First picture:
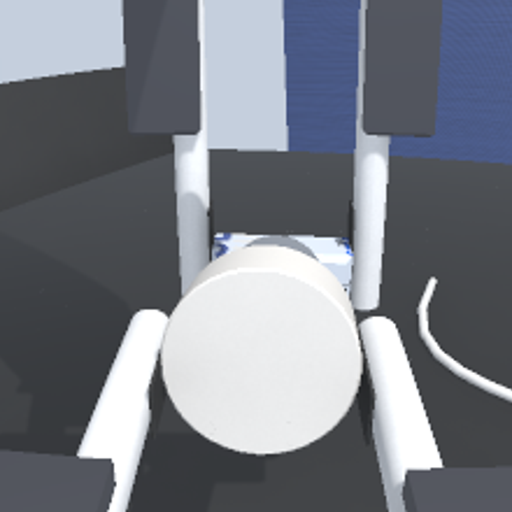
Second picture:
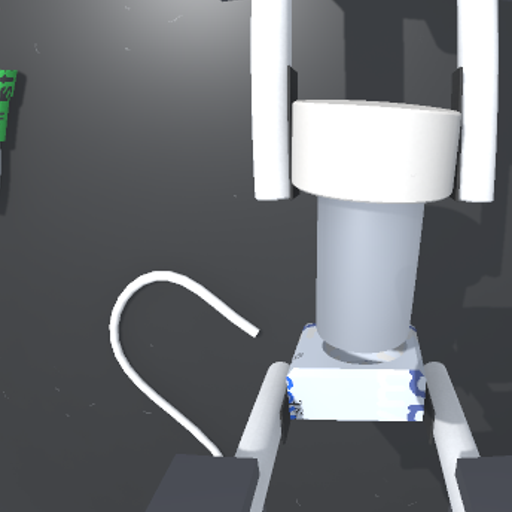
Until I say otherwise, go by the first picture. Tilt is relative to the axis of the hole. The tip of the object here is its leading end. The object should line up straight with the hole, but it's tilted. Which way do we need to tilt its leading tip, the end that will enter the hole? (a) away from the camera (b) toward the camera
b
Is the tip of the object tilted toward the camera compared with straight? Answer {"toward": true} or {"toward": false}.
{"toward": false}
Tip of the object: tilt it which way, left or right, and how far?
3° to the left
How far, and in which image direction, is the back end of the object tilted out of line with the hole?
3° to the left
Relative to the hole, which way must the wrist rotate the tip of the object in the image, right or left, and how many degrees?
Left, 3 degrees
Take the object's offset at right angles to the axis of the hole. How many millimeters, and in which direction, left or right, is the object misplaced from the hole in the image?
0.8 mm, right
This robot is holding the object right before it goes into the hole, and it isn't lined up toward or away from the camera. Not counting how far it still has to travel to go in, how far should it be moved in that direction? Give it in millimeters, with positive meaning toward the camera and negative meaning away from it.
-15.1 mm
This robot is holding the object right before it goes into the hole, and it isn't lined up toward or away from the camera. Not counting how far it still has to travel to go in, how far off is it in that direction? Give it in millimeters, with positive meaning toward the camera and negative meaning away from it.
+15.1 mm
